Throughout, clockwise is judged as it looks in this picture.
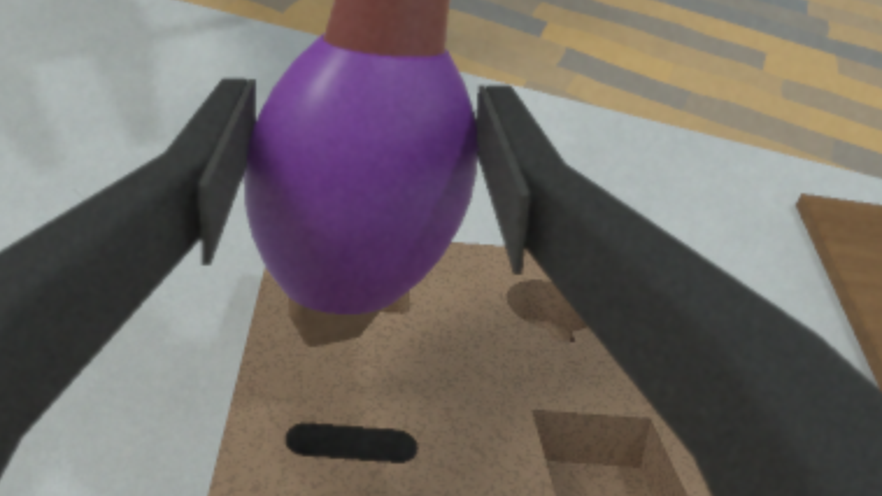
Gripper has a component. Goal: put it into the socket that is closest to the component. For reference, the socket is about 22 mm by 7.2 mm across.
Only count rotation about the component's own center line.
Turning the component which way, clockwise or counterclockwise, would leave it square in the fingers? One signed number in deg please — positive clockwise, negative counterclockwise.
31
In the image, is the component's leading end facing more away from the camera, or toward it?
away
